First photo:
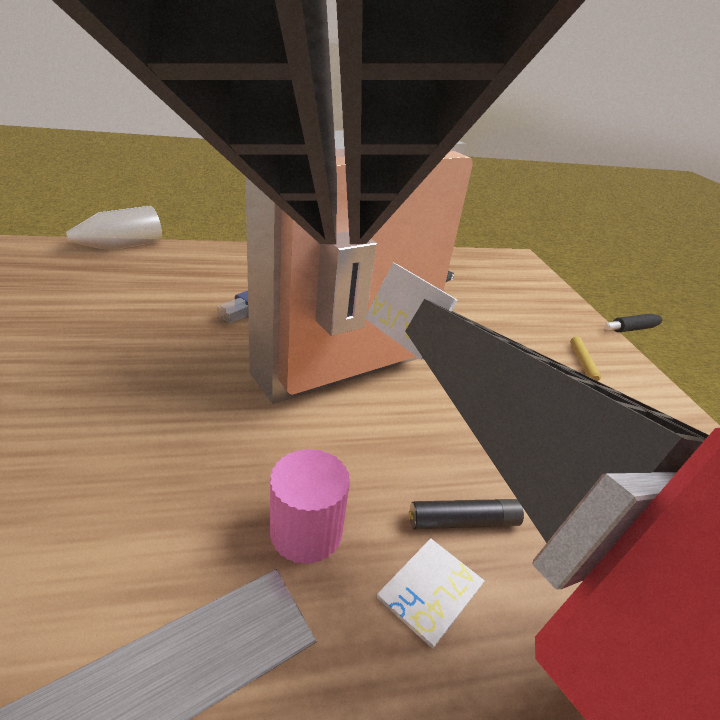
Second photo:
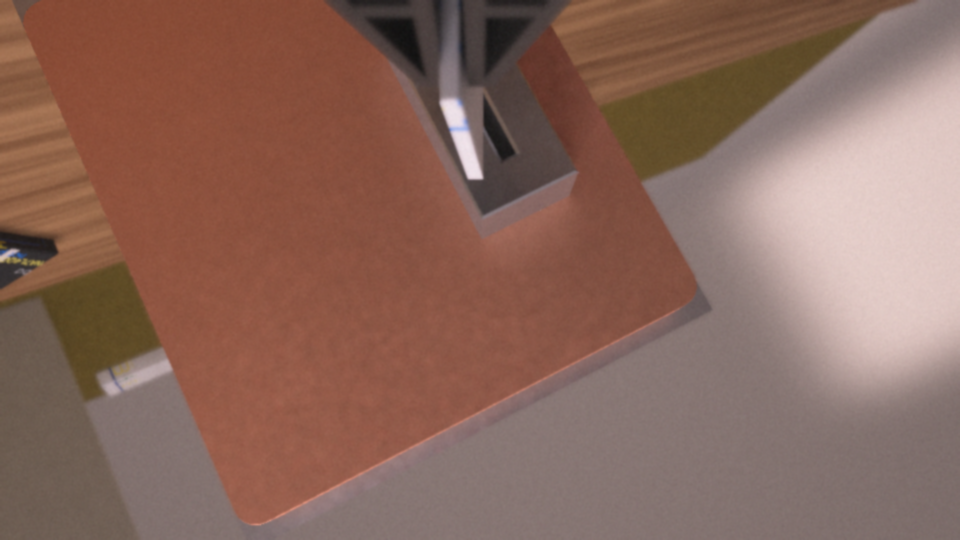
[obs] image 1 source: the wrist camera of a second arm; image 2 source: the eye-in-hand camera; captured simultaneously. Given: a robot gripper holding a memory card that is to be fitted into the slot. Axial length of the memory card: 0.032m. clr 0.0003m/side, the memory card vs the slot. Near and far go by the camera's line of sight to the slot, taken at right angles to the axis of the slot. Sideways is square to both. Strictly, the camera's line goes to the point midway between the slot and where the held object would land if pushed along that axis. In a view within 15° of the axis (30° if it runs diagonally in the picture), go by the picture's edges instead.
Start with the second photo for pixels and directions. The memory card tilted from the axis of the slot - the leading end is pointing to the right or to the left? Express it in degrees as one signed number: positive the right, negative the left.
5
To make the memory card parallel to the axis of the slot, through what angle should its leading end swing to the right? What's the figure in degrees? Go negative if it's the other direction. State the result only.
-5
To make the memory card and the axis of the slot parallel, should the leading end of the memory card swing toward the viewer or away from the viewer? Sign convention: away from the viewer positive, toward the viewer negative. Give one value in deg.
-3
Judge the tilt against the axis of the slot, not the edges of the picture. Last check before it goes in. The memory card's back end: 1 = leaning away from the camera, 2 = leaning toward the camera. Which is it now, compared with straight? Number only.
2
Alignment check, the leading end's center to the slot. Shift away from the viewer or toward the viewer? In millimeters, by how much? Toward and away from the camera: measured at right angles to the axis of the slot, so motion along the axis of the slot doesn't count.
Away, 6.9 mm
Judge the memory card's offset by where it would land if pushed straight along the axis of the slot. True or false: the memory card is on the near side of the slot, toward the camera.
True
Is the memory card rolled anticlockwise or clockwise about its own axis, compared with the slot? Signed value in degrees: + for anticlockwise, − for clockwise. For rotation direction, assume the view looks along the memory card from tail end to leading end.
-27
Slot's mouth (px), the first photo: (353,291)
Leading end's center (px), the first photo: (379,291)
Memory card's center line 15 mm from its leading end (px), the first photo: (406,308)
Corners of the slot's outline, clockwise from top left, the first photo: (353,264), (359,263), (353,316), (347,317)
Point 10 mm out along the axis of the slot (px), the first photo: (366,302)
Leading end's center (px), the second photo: (475,99)
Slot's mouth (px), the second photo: (474,92)
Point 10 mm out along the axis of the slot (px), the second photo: (474,65)
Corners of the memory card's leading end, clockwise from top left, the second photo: (468,21), (482,20), (483,179), (468,179)
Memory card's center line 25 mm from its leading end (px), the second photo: (457,22)
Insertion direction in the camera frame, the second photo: [0.00, 0.19, 0.98]
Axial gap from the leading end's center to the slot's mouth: 13.4 mm
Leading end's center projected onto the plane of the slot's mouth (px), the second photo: (476,132)
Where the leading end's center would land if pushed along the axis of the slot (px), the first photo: (361,276)
